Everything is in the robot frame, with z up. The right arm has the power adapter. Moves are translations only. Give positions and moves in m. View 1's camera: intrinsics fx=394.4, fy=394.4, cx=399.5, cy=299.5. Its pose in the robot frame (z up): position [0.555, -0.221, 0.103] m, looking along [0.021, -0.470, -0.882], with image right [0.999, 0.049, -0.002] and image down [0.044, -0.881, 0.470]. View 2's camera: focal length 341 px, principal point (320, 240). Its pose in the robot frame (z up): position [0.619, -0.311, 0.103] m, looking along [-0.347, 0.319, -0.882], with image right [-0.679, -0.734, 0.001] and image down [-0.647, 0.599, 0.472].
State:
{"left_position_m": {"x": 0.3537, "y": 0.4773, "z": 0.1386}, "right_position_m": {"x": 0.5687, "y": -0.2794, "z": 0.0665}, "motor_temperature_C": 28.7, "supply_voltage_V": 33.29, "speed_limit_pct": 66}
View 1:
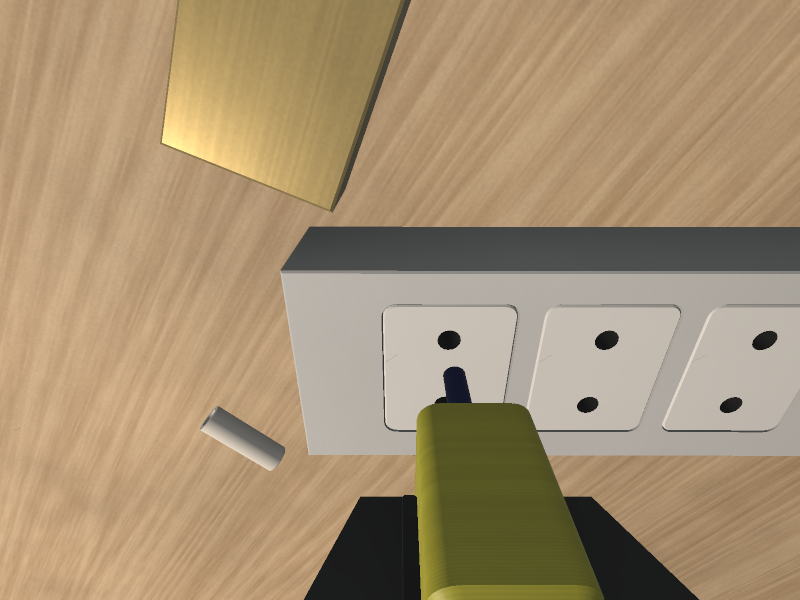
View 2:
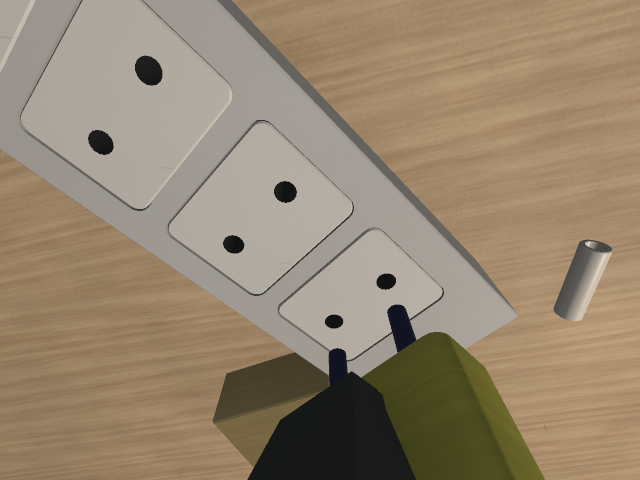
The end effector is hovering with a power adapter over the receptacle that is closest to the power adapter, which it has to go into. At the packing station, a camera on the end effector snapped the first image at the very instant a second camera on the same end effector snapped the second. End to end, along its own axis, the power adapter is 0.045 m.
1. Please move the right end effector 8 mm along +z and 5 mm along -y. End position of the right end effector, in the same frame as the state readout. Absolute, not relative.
{"x": 0.5687, "y": -0.2844, "z": 0.0745}
